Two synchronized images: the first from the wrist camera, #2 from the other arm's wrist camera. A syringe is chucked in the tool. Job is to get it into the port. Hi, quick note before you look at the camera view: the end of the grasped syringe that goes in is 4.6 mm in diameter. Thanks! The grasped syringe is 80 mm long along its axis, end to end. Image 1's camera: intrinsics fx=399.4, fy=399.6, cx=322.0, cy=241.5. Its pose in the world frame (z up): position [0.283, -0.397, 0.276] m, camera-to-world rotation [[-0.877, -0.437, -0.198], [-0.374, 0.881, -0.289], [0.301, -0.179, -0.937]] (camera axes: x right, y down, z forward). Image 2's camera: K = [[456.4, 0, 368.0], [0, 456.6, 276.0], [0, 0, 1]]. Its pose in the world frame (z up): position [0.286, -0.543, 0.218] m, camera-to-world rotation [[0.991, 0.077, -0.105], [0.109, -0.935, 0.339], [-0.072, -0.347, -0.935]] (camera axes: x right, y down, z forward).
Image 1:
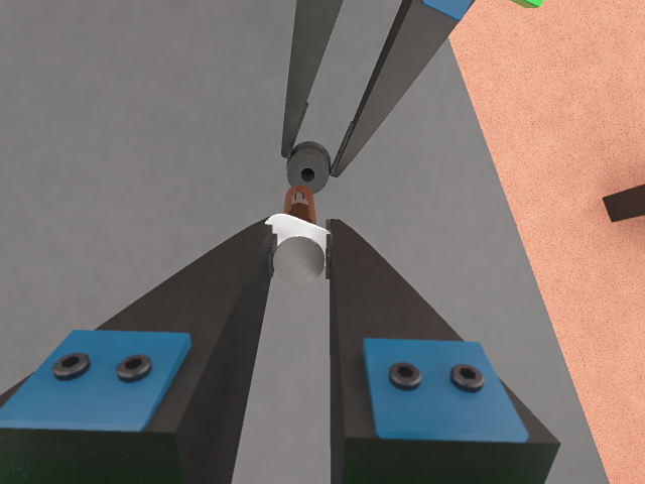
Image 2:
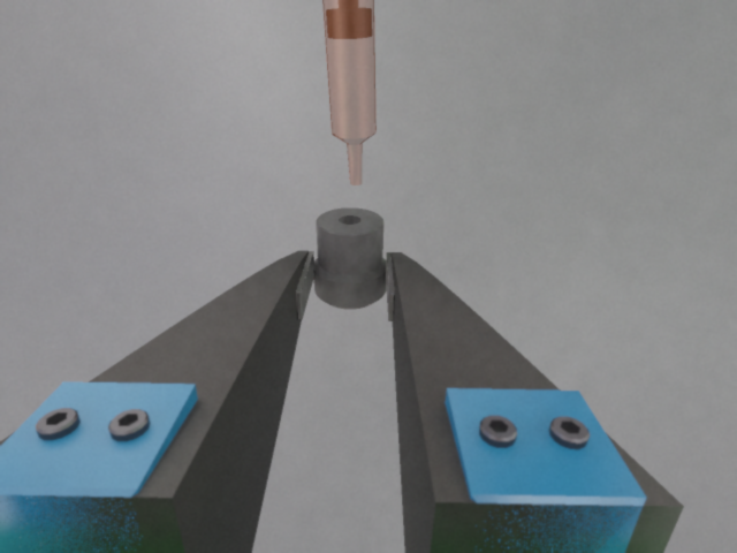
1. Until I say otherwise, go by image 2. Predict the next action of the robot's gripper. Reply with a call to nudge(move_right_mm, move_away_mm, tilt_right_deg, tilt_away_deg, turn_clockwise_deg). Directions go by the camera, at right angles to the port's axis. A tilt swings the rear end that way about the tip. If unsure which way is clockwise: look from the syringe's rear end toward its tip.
nudge(-1.9, -5.3, 2, 3, 0)
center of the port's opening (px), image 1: [307, 175]
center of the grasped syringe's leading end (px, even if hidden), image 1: [299, 189]
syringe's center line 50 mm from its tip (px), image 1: [299, 226]
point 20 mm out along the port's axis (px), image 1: [305, 187]
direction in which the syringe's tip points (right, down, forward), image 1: [-0.05, -0.39, 0.92]
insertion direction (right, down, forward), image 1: [0.01, -0.43, 0.90]
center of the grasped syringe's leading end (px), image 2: [356, 183]
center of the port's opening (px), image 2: [350, 219]
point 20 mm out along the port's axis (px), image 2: [349, 153]
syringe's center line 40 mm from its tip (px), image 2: [349, 33]
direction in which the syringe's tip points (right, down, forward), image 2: [0.03, 0.83, 0.55]
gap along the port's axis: 9.7 mm
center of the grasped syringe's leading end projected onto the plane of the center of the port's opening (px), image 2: [356, 213]
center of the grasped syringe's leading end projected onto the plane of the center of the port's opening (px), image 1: [300, 183]
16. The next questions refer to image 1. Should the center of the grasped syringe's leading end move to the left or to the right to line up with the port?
right
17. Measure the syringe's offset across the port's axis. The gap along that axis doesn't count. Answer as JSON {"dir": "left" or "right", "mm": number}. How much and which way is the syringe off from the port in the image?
{"dir": "left", "mm": 2.7}
